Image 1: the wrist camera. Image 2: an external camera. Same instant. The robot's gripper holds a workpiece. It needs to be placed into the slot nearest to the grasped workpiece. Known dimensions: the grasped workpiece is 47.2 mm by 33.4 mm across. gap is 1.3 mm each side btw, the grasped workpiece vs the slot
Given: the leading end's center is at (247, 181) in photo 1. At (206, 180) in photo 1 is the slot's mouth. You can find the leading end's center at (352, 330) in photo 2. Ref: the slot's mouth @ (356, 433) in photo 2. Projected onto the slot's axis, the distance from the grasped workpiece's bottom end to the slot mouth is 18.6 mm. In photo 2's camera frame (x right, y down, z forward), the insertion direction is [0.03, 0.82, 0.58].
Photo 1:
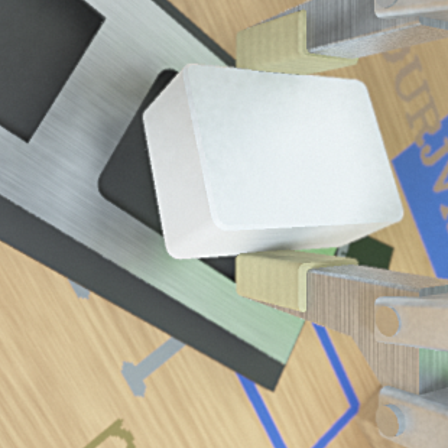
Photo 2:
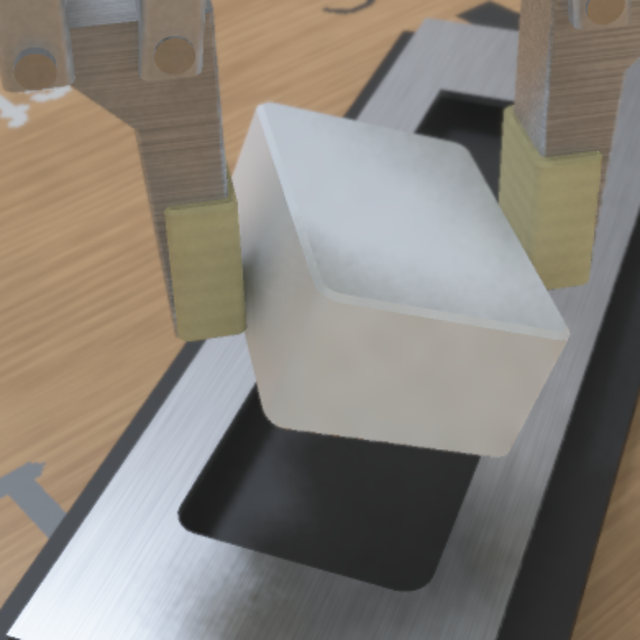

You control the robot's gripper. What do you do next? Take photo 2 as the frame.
Tilt the workpiece's back end 20.5° left and 6.2° toward the camera, pivoting on its leading end. Twist it 31.8° clockwise, as seen from its back end. Then slide it straight in.
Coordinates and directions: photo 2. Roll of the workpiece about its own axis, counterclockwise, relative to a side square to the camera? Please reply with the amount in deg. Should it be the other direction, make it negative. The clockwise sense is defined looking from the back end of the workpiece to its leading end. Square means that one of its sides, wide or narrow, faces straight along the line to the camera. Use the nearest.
25.7
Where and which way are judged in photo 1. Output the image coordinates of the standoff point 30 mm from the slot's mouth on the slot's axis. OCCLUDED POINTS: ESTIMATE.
(283, 180)
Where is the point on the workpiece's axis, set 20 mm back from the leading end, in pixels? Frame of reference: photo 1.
(300, 144)
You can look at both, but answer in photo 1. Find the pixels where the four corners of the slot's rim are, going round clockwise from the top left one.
(165, 61), (301, 172), (244, 290), (90, 190)
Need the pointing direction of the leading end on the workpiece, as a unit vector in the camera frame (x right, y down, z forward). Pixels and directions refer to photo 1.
[-0.47, 0.36, 0.80]
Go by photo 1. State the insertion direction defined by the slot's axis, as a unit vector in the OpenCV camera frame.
[-0.54, 0.00, 0.84]
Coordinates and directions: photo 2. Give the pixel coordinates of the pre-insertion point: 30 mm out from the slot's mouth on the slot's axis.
(354, 268)
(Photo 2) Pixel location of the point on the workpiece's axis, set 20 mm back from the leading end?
(404, 209)
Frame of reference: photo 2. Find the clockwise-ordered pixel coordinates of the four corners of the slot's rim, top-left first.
(303, 304), (522, 352), (424, 599), (167, 526)
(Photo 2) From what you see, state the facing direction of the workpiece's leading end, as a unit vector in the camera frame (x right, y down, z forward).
[-0.33, 0.82, 0.46]
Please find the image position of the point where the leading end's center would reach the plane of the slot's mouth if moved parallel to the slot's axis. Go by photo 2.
(353, 429)
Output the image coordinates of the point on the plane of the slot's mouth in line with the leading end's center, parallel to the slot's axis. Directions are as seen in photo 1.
(203, 181)
